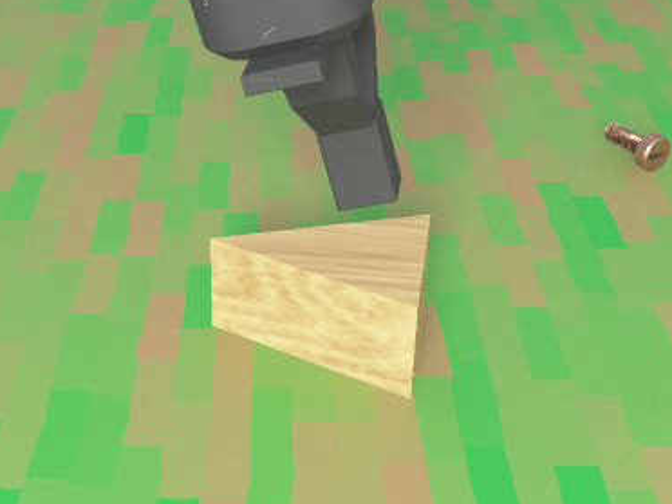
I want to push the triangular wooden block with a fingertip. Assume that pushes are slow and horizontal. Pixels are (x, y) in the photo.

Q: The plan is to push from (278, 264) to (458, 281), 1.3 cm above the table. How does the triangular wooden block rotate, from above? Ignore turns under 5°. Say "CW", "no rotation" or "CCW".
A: CW
